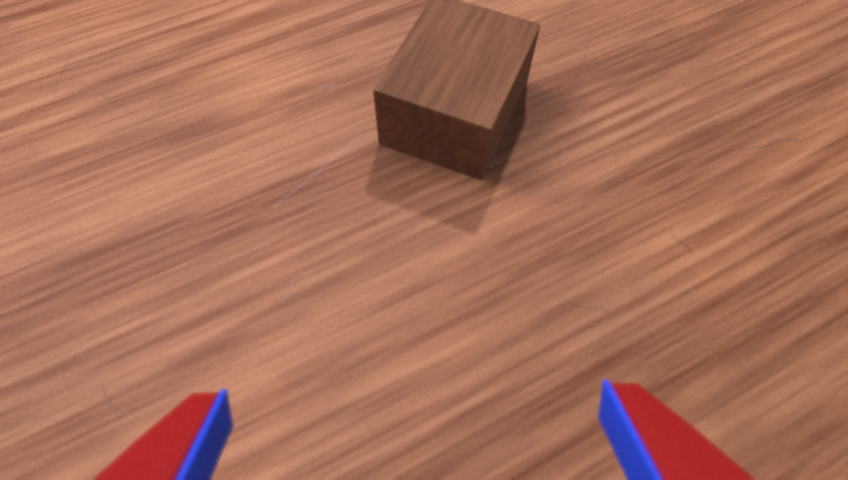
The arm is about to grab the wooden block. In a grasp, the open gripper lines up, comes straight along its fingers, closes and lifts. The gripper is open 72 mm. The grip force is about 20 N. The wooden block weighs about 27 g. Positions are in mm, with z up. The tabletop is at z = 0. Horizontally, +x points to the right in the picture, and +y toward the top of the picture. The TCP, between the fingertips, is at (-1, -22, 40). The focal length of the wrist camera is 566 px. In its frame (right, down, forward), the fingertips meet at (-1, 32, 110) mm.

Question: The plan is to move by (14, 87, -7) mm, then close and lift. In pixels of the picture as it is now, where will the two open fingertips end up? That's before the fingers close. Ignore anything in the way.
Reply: (338, 94) and (596, 90)

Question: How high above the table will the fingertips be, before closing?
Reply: 33 mm

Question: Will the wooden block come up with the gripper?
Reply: No.

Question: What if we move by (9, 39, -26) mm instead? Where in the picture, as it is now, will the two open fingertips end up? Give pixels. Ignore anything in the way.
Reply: (317, 279) and (584, 274)

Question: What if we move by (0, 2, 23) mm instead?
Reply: (190, 361) and (638, 351)

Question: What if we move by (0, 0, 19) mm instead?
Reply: (197, 383) and (631, 373)

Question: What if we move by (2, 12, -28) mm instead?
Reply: (280, 383) and (569, 376)

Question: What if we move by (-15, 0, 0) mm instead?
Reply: (154, 408) and (525, 400)

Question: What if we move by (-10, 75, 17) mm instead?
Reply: (219, 57) and (531, 54)
